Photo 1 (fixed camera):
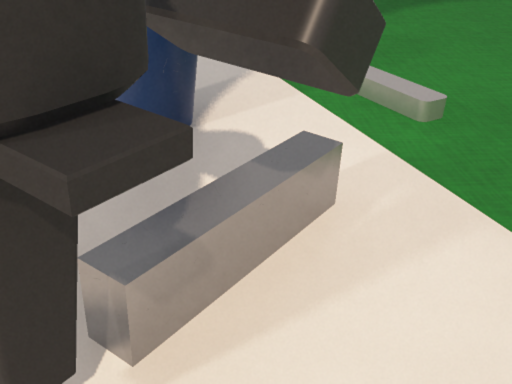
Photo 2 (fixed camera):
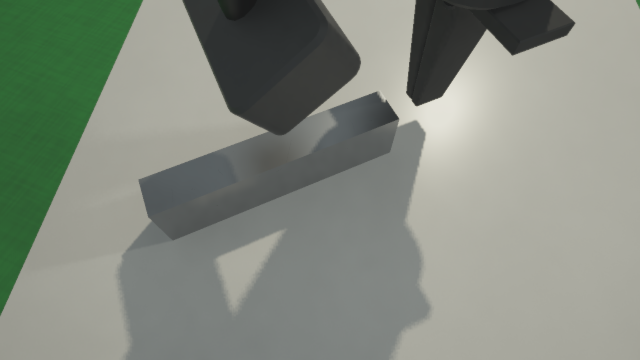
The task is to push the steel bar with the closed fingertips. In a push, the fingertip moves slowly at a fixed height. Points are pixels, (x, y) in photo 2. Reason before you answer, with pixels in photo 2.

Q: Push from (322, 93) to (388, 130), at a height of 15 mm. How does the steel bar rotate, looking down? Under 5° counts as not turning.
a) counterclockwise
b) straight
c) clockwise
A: Center of mass: (277, 164)
Looking along the push, its line passes 49 mm left of the center of mass.
Pushing on the left turns it clockwise.
Answer: c
